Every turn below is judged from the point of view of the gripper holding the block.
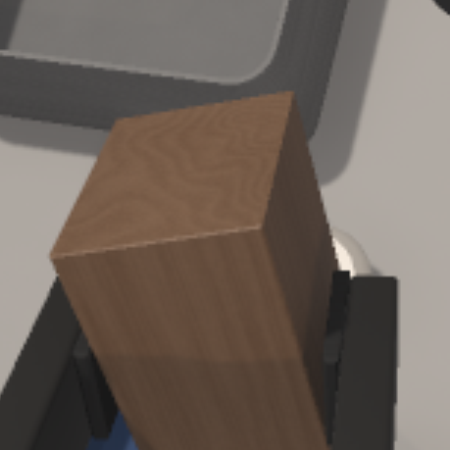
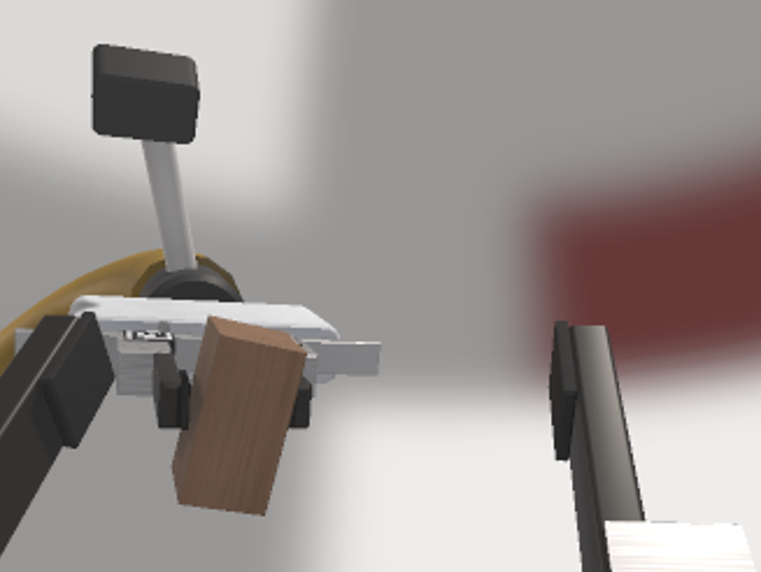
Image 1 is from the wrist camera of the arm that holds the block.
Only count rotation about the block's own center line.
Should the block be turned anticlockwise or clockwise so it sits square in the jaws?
clockwise

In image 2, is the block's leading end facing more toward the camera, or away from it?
toward

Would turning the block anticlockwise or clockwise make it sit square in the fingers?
clockwise
